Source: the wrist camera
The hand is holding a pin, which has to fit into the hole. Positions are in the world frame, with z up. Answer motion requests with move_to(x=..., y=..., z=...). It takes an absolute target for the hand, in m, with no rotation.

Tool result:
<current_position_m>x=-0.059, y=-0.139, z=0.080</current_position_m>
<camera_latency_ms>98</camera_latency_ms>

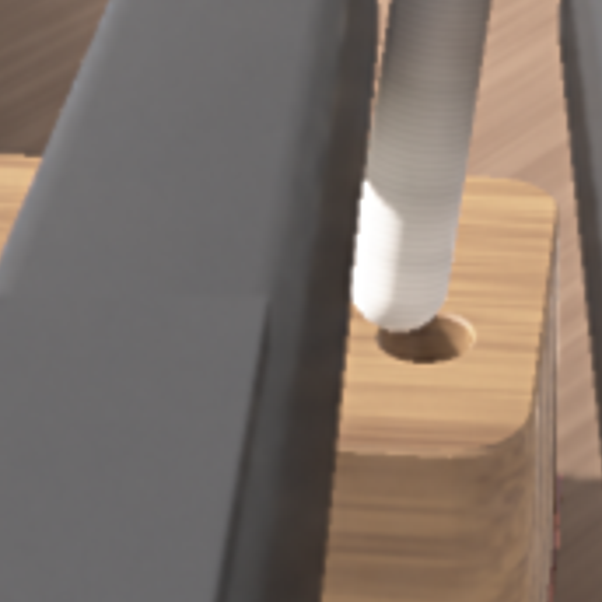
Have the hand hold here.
move_to(x=-0.059, y=-0.139, z=0.080)
